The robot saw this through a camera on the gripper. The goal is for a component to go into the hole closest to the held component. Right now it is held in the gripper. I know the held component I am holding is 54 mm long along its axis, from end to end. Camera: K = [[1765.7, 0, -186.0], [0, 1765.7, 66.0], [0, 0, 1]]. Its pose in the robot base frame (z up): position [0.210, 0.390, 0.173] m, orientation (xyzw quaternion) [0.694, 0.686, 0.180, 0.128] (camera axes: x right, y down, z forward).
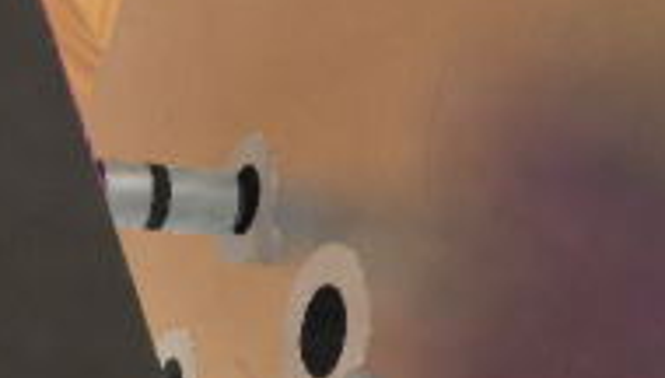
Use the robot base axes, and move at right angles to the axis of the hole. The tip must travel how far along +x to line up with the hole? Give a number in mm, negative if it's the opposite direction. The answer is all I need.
-0.5
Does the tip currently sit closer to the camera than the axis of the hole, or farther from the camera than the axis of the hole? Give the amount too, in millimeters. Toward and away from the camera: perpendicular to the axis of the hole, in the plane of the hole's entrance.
0.4 mm farther
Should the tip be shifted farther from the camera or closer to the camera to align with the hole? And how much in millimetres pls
0.4 mm closer
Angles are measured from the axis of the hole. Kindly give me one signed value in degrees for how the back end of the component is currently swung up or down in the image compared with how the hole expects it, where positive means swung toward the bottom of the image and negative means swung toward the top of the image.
+5.2°
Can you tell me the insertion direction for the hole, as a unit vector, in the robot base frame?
[0.23, 0.97, 0.00]
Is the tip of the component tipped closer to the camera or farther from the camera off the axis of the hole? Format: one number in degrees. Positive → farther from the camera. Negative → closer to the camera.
-2.5
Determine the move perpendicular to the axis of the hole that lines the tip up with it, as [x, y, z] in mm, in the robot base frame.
[-0.5, 0.1, 0.3]
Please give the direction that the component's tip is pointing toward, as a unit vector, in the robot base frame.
[0.13, 0.99, 0.00]
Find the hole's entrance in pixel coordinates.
[244, 199]
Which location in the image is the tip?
[235, 204]
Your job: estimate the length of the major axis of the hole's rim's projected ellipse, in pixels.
72
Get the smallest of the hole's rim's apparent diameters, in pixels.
30
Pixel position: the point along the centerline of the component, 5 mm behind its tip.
[145, 196]
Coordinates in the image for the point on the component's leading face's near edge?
[244, 205]
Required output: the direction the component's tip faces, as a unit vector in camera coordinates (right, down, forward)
[0.99, 0.10, 0.13]
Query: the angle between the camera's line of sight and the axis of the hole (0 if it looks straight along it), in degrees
66.1
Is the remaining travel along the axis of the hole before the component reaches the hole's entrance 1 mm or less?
yes
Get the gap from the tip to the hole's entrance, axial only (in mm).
0.3
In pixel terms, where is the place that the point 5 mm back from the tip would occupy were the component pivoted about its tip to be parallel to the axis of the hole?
[147, 187]
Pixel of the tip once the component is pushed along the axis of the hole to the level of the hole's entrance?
[240, 205]
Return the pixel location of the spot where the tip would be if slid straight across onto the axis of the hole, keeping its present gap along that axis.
[240, 199]
